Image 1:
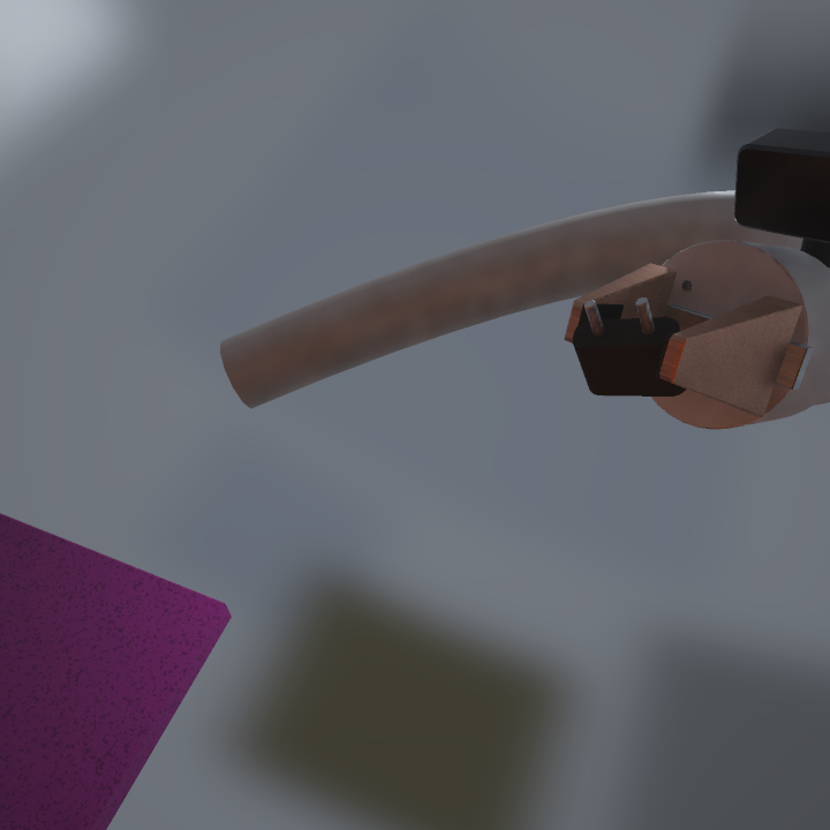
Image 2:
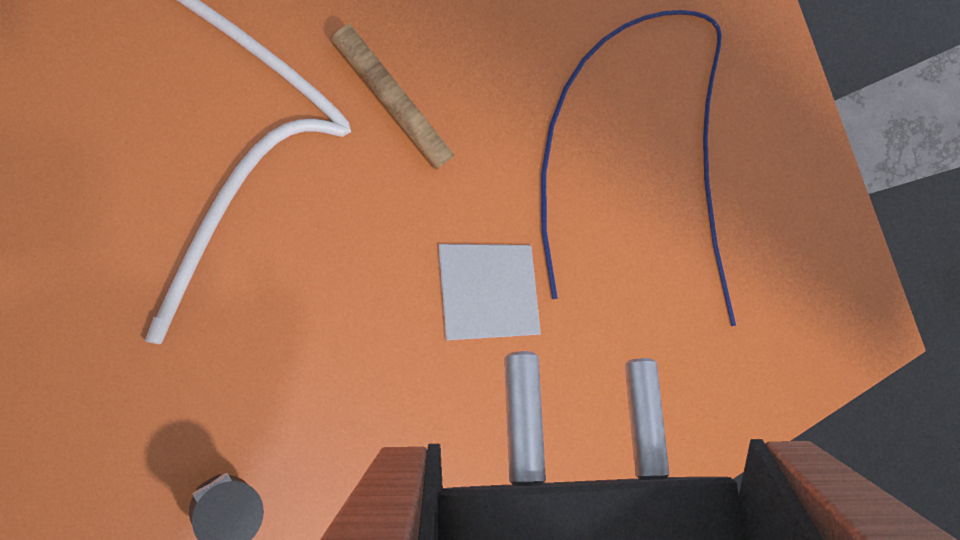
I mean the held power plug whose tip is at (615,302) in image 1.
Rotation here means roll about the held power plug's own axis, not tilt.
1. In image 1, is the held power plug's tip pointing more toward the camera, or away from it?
toward

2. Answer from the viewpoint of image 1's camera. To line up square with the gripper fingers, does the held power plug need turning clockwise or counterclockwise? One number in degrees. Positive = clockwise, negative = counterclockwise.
27.0
